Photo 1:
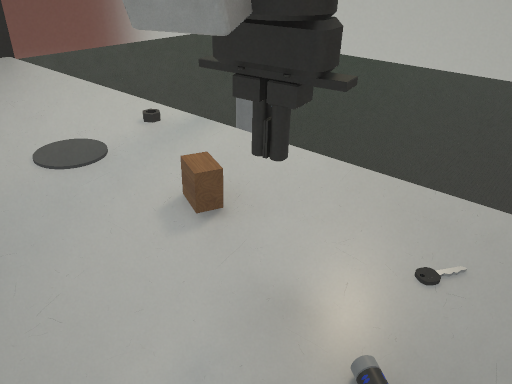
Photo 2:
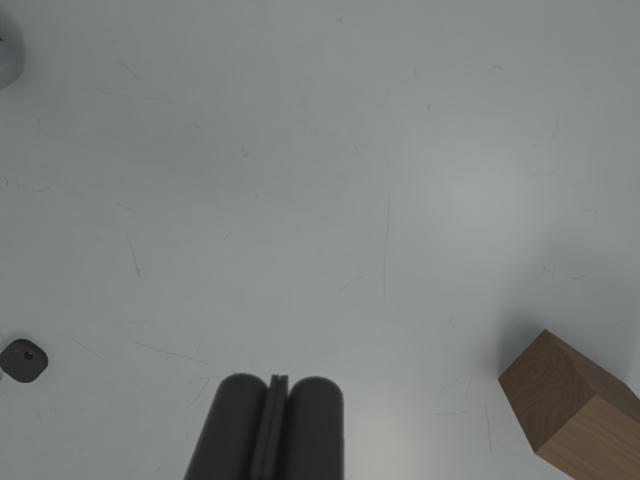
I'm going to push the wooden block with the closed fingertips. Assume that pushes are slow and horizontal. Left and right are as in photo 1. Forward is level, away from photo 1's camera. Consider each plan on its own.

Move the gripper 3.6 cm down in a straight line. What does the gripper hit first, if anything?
Nothing

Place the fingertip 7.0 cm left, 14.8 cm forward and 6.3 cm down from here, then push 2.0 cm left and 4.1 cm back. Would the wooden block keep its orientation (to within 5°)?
No.

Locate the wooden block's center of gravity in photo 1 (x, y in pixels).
(201, 181)

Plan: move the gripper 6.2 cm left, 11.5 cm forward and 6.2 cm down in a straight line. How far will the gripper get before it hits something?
About 12.9 cm

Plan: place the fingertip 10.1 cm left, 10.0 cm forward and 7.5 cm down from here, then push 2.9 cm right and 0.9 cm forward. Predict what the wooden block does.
It slides, and turns clockwise by about 15° (seen from above).
